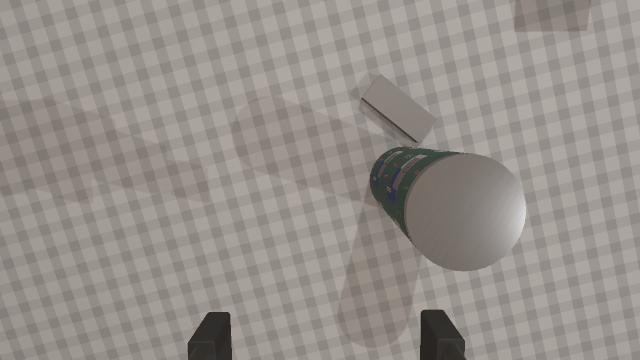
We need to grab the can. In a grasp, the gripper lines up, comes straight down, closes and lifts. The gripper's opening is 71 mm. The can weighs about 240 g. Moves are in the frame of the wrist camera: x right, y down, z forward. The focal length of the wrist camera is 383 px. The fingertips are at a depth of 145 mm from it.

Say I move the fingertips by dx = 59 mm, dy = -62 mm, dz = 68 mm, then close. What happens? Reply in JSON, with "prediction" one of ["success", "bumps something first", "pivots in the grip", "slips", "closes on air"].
{"prediction": "success"}

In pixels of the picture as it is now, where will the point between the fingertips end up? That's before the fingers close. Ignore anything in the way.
[430, 177]

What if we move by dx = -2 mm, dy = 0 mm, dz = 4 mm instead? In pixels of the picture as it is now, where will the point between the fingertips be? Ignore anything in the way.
[319, 335]

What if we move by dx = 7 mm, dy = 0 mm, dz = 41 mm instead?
[339, 304]

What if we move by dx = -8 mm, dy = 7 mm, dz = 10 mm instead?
[306, 347]

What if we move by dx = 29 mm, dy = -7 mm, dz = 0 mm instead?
[401, 321]

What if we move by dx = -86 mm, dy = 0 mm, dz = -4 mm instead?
[90, 344]

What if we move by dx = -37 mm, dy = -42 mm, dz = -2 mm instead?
[225, 229]

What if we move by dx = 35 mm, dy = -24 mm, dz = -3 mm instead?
[421, 279]
